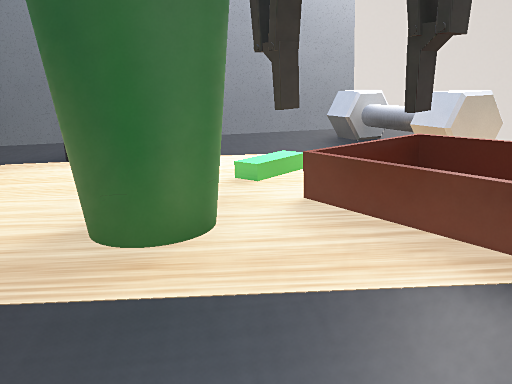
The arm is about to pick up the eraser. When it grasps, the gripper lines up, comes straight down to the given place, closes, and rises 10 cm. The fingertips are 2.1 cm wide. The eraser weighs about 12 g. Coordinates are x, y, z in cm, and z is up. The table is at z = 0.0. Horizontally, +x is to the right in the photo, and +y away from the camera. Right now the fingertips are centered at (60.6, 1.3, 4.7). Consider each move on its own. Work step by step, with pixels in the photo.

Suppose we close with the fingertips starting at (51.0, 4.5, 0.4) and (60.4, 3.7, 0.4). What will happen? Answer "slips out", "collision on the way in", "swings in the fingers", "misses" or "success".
Open fingertips: (208, 169) and (335, 166)
Their height above the table: 0.4 cm
Way in: clear.
The fingers overlap it by 0.8 cm from their tips.
Width at the pads: 4.0 cm
Once gripped, the pads press on it head-on.
Weight: about 12 g
Center of mass: (271, 164), 0.3 cm horizontally from the middle of where it's gripped
The pads can hold that.
Answer: success

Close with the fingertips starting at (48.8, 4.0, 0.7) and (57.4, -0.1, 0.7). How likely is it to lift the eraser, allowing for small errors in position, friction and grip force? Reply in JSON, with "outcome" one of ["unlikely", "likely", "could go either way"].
Open fingertips: (178, 168) and (299, 175)
Their height above the table: 0.7 cm
Way in: clear.
The fingers overlap it by 0.6 cm from their tips.
They meet a corner or a slope.
That's too steep for friction to hold.
Answer: {"outcome": "unlikely"}

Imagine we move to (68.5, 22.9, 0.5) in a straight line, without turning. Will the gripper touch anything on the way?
Path of the gripper's tip: (344, 110) to (376, 132)
Height above the table: 4.7 cm to 0.5 cm
After 10.6 cm, a finger hits the dumbbell at (427, 124).
Answer: Yes

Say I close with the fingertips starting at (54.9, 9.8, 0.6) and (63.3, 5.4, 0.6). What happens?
Open fingertips: (259, 154) and (369, 158)
Their height above the table: 0.6 cm
Way in: clear.
Between the pads: nothing. They close 0.4 cm to the side of it.
Answer: The fingers miss it, and close on air.

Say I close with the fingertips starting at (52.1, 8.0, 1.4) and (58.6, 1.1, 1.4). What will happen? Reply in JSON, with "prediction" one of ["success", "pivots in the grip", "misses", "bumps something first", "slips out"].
Open fingertips: (226, 148) and (315, 159)
Their height above the table: 1.4 cm
Way in: clear.
Between the pads: nothing. They close 0.2 cm short of it.
Answer: {"prediction": "misses"}
